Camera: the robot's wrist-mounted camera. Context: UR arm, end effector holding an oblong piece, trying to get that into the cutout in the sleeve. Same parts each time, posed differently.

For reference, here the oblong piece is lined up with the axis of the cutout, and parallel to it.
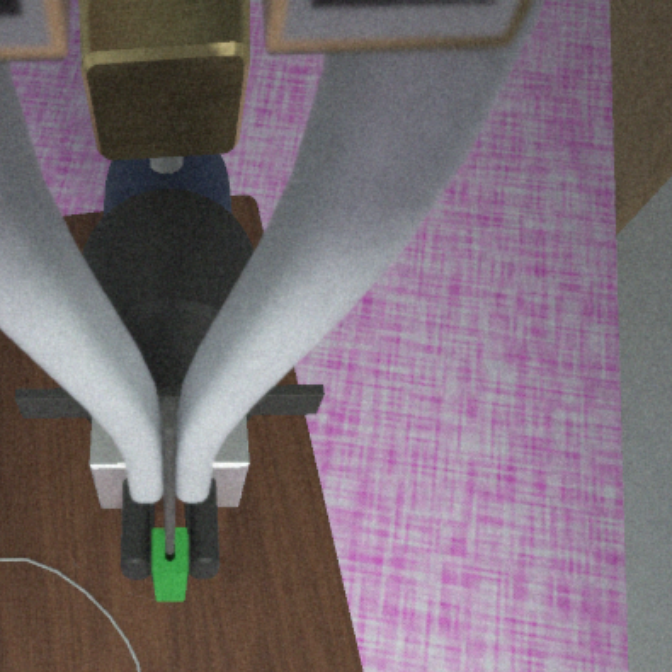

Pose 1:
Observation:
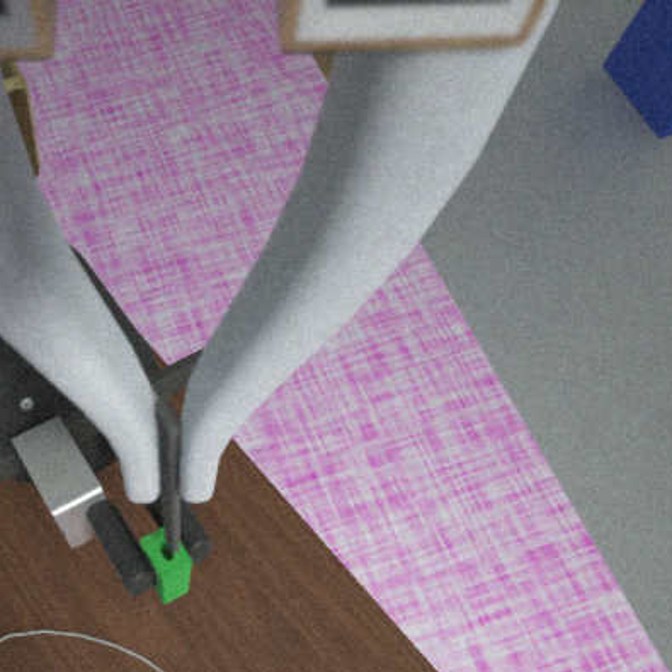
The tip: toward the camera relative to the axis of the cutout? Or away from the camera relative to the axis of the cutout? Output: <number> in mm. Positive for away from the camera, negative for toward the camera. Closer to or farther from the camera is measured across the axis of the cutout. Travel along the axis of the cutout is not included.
-1

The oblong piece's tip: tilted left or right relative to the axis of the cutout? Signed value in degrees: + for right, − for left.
+1

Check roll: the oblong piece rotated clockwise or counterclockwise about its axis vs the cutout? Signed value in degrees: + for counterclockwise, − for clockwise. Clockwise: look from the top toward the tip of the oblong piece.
-3

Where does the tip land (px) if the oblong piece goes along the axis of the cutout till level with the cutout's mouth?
[172, 553]

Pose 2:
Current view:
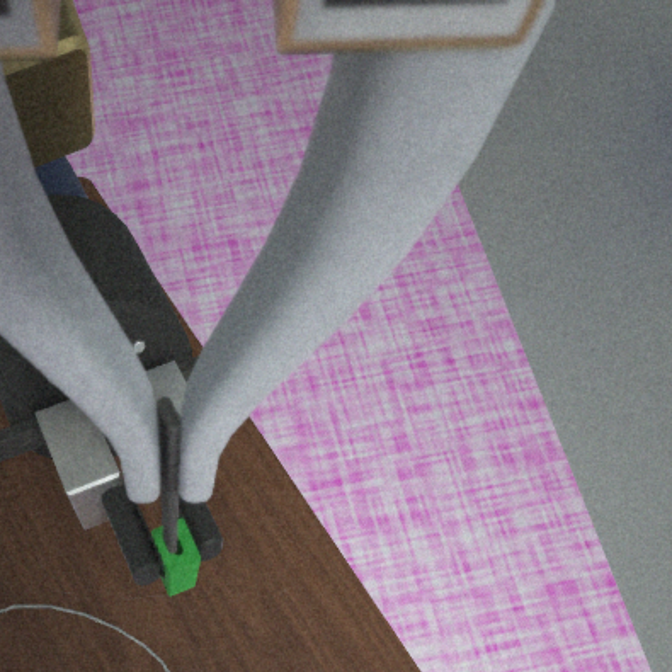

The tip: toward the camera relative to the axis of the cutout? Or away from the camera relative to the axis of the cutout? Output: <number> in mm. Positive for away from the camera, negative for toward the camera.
-2

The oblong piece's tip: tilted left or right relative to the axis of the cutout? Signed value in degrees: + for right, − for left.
0

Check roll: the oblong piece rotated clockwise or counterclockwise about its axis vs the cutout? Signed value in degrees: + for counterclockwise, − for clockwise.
0

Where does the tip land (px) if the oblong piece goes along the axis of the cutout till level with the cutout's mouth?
[169, 551]

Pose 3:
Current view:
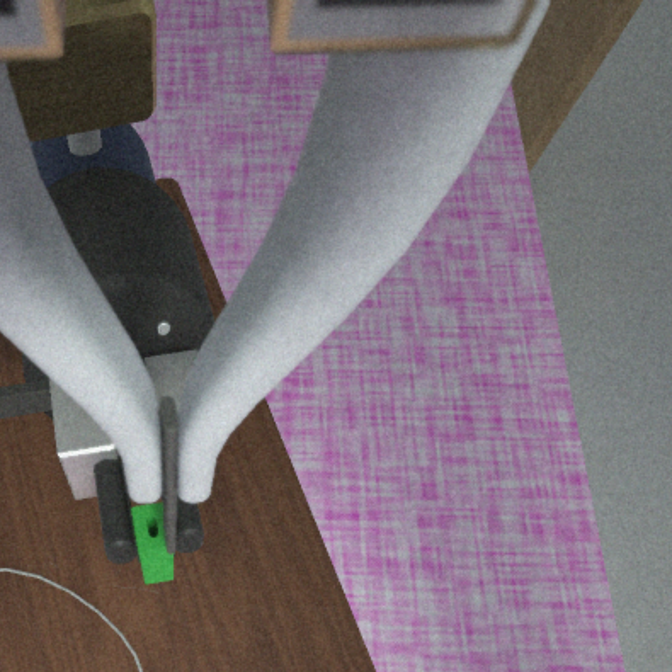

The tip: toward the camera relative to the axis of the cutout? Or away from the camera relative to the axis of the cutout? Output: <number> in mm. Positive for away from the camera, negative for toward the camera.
-8

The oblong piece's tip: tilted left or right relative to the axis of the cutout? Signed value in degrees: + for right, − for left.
0

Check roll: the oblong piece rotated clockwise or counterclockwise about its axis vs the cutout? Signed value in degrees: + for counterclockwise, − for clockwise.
0

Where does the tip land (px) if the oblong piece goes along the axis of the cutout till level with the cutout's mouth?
[169, 546]

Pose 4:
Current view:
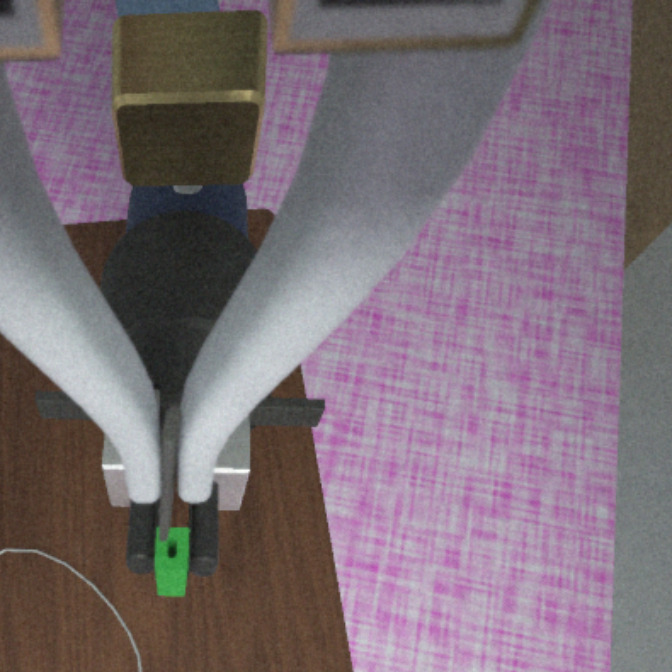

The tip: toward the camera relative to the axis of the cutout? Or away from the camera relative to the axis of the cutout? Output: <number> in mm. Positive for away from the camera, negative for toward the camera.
-1

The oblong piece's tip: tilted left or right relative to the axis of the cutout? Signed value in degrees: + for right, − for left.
-2

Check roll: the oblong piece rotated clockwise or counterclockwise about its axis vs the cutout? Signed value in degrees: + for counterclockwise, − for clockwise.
-9

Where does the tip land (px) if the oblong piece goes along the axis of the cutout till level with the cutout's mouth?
[165, 550]

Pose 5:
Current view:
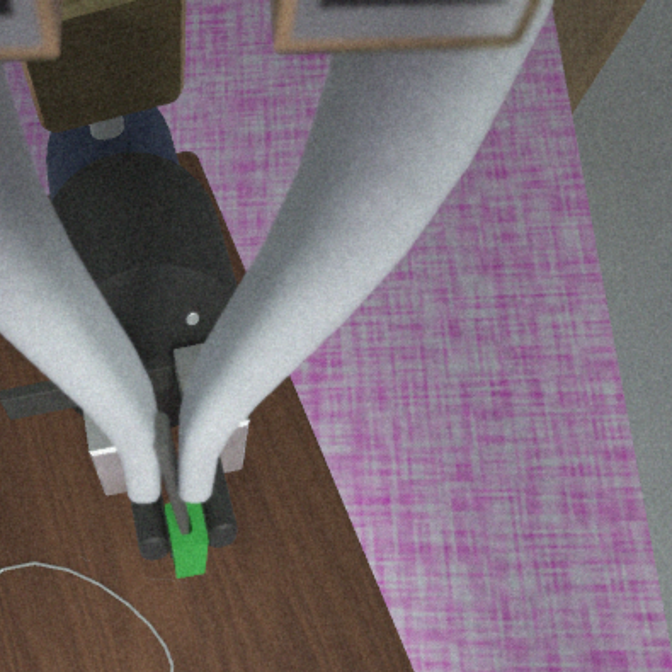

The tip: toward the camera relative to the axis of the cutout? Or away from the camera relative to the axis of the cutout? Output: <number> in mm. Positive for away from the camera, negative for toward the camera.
-2

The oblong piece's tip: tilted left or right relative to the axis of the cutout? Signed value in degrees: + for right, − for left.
+3

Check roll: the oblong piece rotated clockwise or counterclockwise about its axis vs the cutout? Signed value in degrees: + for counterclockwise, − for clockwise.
-11

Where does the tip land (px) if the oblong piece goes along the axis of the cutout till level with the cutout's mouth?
[184, 528]

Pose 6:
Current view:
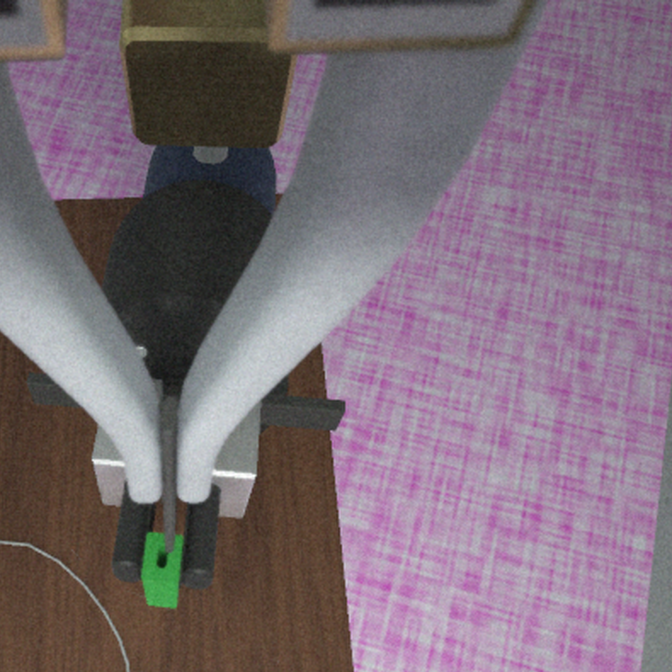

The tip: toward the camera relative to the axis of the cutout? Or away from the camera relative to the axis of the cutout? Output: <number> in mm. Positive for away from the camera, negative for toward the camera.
+4

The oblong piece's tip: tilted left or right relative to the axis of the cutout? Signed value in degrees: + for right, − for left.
0

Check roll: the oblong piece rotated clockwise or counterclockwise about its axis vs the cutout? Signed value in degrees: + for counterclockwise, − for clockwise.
+1

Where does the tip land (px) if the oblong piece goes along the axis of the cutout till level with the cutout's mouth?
[170, 544]

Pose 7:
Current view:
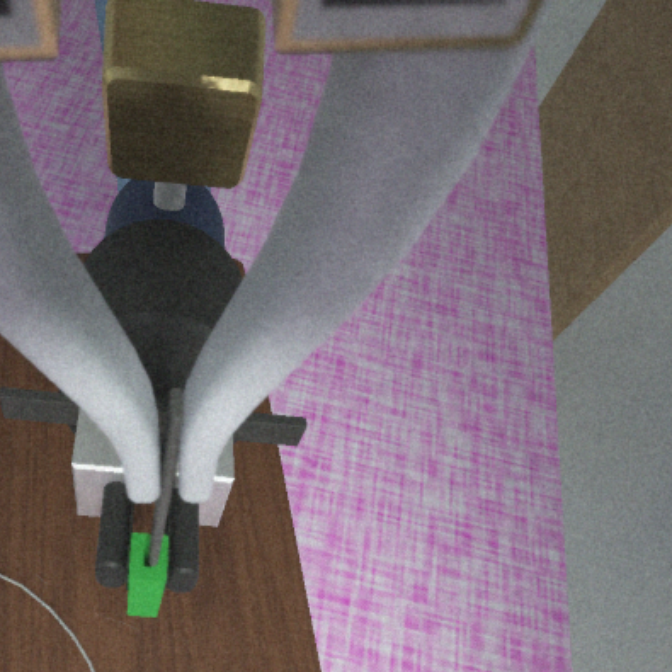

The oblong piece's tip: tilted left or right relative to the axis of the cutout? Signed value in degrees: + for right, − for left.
0

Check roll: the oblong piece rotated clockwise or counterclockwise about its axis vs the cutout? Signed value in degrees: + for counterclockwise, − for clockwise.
+3

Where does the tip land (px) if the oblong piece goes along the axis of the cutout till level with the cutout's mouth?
[153, 557]
